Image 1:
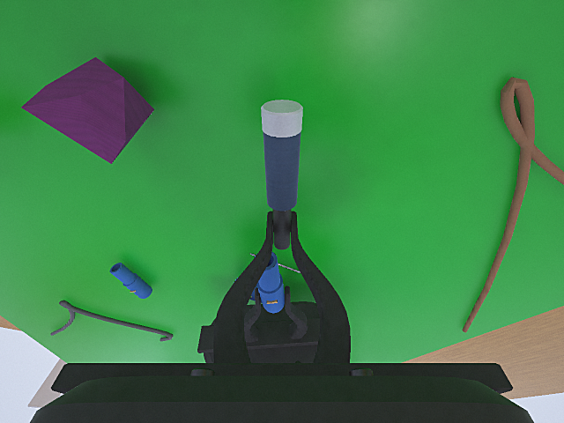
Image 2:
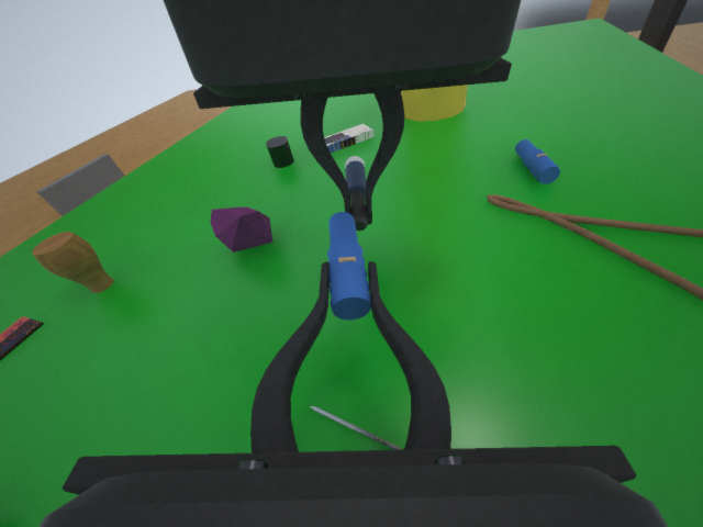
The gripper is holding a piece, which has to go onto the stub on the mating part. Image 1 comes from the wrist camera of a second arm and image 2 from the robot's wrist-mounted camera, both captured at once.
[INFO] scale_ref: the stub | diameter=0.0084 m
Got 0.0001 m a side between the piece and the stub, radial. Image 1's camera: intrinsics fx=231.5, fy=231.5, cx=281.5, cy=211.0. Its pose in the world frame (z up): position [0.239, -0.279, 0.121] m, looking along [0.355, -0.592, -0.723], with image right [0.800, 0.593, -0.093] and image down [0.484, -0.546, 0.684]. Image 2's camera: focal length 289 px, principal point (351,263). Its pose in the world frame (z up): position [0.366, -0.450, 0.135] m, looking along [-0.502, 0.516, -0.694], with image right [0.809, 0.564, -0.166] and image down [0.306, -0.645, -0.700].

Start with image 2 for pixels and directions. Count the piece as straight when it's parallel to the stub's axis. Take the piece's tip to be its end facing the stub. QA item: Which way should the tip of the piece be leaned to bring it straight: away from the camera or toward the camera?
The tip should be leaned 2° away from the camera.

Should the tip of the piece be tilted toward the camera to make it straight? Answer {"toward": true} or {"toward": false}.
{"toward": false}

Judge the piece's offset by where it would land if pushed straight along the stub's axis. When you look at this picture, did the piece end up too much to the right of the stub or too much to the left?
left

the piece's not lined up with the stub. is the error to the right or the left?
to the left

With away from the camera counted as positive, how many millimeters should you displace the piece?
5.9 mm

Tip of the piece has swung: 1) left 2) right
1
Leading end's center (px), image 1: (265,259)
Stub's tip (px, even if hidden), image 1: (282,245)
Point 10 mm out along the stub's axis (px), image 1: (282,256)
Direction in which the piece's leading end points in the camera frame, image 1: [-0.06, -0.70, -0.71]
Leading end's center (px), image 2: (341,222)
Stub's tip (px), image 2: (359,226)
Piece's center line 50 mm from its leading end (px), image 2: (351,306)
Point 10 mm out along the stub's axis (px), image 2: (360,238)
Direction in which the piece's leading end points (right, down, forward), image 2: [-0.09, -0.71, 0.69]
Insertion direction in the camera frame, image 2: [-0.03, -0.69, 0.72]
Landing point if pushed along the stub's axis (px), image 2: (341,217)
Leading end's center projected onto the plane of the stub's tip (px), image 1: (264,254)
